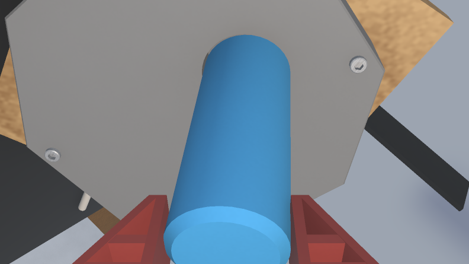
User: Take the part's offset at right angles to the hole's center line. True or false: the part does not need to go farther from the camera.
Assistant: False

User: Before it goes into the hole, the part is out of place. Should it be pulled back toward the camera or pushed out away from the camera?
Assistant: Pushed out

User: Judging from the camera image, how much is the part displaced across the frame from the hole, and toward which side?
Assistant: 1.1 mm toward the right

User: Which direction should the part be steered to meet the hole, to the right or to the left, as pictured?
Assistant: It should be steered to the left.

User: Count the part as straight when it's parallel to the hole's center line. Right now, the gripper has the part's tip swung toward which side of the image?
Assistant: Right

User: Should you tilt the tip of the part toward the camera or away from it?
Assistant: away
